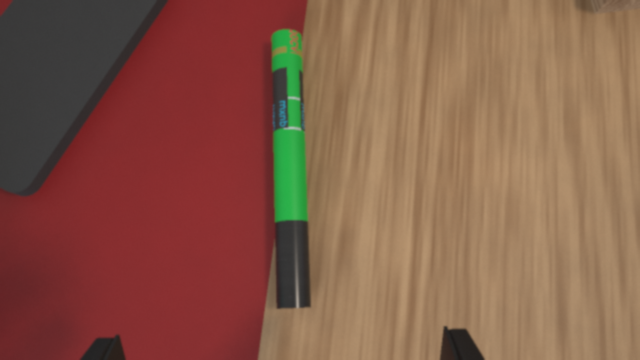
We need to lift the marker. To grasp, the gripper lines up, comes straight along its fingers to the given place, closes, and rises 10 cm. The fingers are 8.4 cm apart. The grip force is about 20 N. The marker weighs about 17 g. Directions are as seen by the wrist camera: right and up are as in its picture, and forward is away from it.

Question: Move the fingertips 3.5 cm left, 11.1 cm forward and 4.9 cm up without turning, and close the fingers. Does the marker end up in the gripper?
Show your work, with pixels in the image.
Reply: Open fingertips: (144, 172) and (314, 168)
Their height above the table: 1.0 cm
Way in: clear.
The fingers overlap it by 1.4 cm from their tips.
Width at the pads: 1.6 cm
Once gripped, the pads press on it about 15° from head-on.
Weight: about 17 g
Center of mass: (289, 163)
The pads can hold that.
Answer: Yes.

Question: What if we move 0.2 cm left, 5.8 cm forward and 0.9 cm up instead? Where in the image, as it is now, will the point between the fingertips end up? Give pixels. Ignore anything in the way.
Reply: (289, 272)

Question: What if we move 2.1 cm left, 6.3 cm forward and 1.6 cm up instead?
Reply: (241, 253)

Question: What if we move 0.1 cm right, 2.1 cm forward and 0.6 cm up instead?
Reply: (292, 305)
